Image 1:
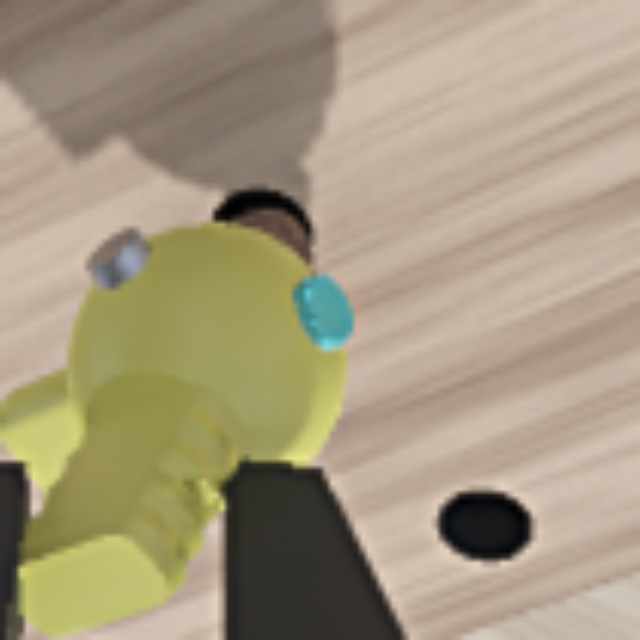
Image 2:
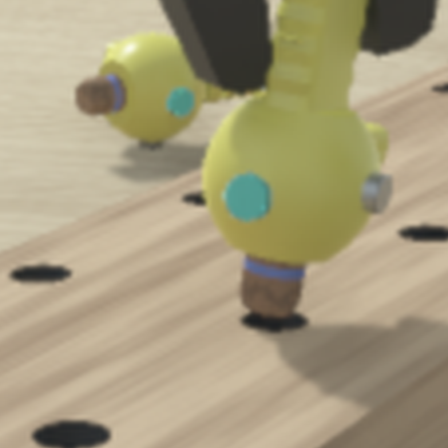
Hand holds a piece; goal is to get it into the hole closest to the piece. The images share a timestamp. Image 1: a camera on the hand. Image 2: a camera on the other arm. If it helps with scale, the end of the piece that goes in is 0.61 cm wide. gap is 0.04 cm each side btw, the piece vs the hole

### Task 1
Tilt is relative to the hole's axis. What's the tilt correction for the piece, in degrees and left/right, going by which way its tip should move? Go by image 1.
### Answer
10° left
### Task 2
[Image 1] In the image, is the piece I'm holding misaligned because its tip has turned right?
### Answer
Yes
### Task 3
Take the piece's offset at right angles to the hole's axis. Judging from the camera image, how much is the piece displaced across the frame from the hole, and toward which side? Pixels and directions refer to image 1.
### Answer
1.0 mm toward the right
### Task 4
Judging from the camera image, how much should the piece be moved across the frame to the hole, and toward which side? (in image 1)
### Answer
1.0 mm toward the left
